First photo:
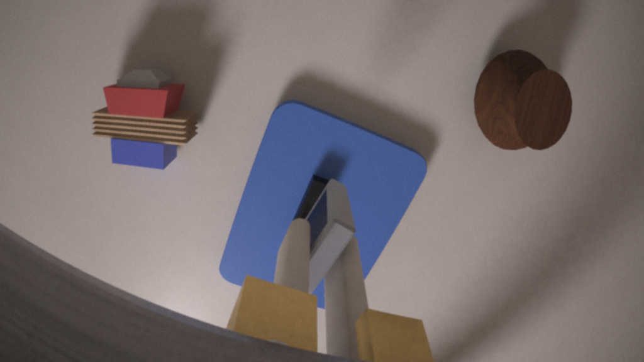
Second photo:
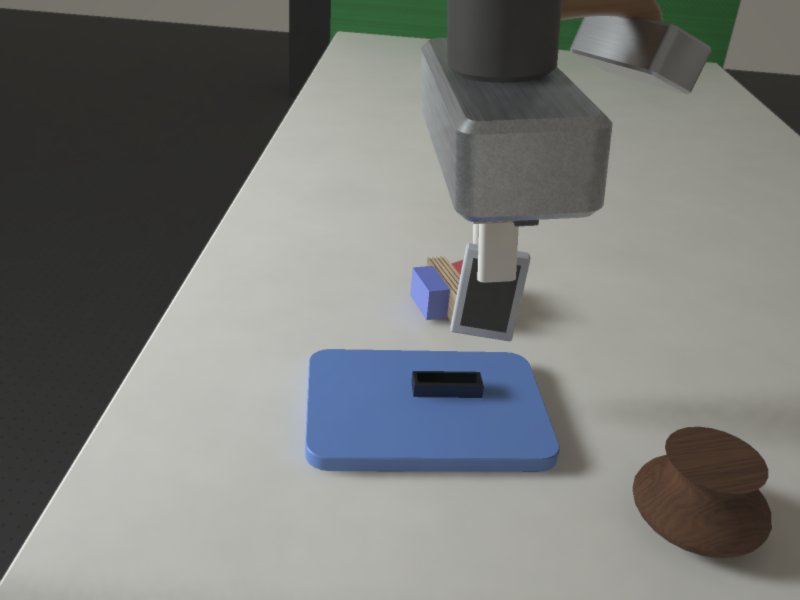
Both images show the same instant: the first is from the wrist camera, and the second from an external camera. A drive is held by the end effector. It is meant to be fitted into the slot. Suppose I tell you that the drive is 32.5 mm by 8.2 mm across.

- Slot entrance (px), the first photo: (311, 213)
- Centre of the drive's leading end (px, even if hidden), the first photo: (320, 211)
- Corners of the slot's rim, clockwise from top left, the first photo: (315, 184), (331, 189), (308, 239), (293, 234)
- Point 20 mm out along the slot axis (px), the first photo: (313, 232)
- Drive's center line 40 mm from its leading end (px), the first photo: (319, 253)
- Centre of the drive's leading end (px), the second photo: (480, 334)
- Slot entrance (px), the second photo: (447, 377)
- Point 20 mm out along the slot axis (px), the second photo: (451, 346)
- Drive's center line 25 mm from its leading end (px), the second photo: (490, 290)
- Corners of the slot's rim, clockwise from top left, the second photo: (416, 372), (477, 373), (479, 383), (417, 382)
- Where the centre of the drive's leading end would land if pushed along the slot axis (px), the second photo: (475, 375)
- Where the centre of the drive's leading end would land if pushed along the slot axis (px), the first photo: (317, 187)

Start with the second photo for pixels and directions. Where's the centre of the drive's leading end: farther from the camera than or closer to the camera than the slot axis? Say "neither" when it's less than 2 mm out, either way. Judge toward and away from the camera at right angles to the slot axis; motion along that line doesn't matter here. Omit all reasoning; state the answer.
Farther

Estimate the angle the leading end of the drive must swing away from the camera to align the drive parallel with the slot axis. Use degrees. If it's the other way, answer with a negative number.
8

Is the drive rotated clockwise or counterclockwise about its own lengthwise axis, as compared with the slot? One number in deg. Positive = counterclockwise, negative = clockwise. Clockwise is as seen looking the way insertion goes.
-8

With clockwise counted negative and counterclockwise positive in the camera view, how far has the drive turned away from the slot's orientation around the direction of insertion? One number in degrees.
-8°

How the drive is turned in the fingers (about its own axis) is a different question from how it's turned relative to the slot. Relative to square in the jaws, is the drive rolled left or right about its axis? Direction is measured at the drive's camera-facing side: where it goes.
Left

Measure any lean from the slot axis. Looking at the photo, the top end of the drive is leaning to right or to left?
right

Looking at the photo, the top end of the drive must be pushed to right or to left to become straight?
left

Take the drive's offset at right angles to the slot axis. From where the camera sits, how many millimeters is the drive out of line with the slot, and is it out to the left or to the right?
14.3 mm, to the right

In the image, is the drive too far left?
No

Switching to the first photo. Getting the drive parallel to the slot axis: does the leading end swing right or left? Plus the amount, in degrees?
Left, 4°

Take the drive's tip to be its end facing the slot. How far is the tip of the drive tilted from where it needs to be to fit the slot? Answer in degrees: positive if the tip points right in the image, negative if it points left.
+4°
